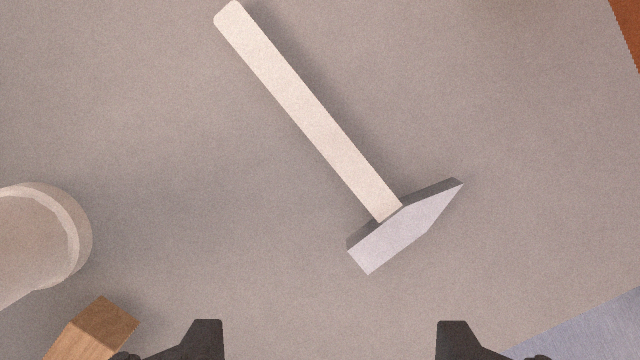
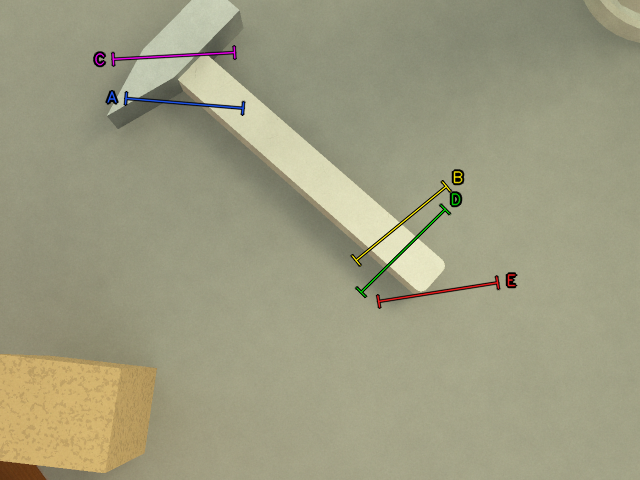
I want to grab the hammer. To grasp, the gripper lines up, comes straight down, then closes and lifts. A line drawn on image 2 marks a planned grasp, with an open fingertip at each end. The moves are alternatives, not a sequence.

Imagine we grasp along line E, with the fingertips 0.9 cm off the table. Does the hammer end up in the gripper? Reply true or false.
false

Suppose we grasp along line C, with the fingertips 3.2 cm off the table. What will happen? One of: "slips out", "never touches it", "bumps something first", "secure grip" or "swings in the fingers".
never touches it
